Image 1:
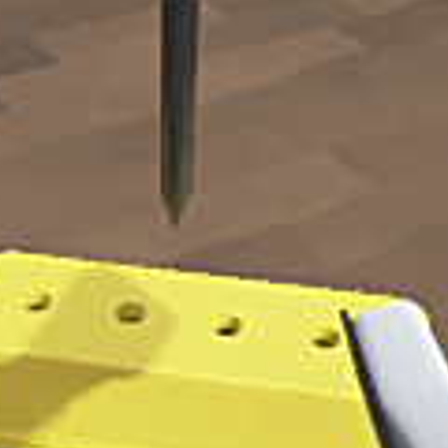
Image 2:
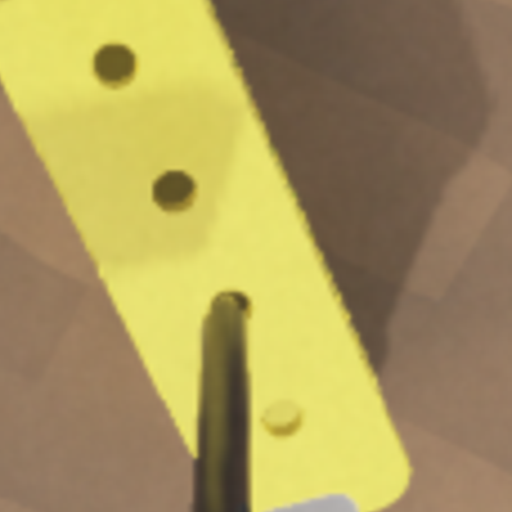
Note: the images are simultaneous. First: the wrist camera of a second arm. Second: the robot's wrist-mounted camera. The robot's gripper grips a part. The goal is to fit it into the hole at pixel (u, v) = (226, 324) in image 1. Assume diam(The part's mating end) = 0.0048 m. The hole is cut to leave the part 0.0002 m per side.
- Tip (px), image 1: (174, 225)
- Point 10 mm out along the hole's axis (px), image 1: (231, 278)
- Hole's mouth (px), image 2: (230, 309)
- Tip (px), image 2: (225, 296)
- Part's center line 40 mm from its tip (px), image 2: (222, 511)
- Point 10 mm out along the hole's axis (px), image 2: (238, 345)
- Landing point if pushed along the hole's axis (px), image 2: (212, 234)
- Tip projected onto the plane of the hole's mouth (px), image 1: (170, 310)
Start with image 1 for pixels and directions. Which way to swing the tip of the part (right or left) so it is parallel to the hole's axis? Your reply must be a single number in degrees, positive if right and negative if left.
-1
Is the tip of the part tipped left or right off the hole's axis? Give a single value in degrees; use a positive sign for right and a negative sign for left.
1
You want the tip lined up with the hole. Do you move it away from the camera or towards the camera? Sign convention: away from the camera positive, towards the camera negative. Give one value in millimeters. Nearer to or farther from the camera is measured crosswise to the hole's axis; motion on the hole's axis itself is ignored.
-2.3
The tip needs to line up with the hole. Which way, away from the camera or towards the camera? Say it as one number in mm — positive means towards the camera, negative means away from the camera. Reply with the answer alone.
2.3
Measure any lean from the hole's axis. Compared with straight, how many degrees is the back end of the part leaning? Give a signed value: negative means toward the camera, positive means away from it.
-6°
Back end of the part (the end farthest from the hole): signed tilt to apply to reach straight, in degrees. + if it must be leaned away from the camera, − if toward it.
6°
